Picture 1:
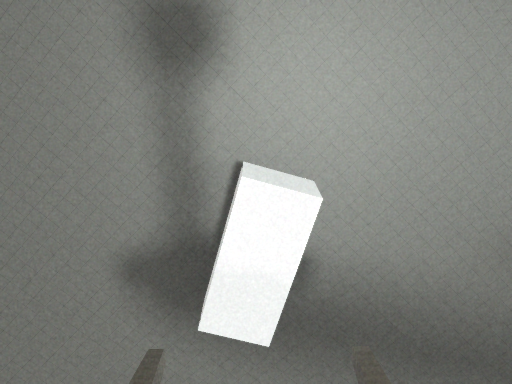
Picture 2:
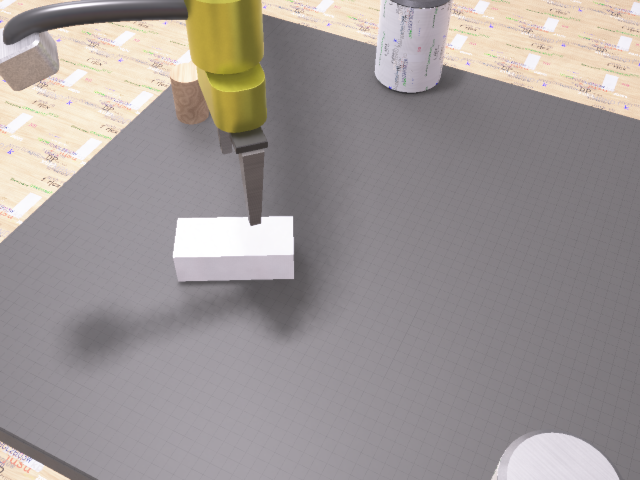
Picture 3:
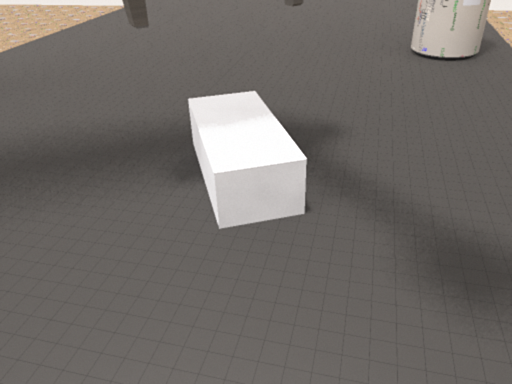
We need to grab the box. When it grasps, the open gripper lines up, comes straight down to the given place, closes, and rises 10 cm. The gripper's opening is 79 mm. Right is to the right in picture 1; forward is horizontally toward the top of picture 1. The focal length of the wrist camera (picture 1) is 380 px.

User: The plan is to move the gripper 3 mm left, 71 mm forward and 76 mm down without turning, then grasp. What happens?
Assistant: The fingers miss it, and close on air.
